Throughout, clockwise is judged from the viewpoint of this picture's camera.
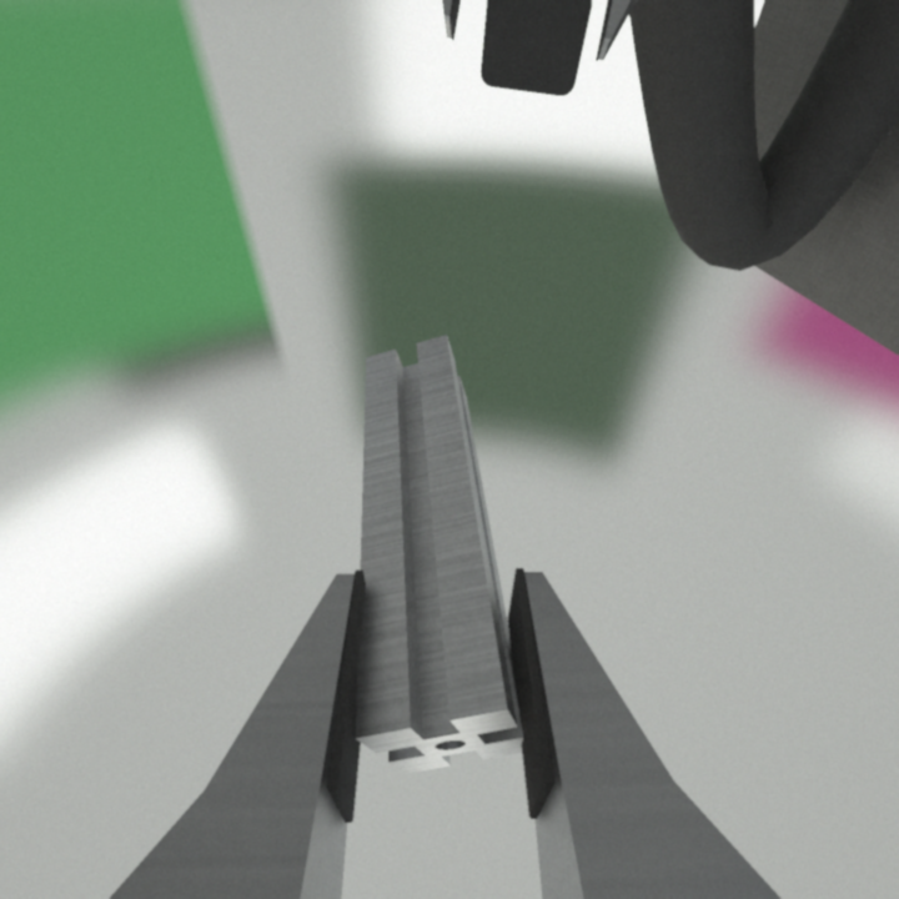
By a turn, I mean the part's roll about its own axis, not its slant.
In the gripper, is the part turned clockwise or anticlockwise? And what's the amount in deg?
Anticlockwise, 15°
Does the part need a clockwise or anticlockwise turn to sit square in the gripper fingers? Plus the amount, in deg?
Clockwise, 15°
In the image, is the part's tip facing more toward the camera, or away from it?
Away
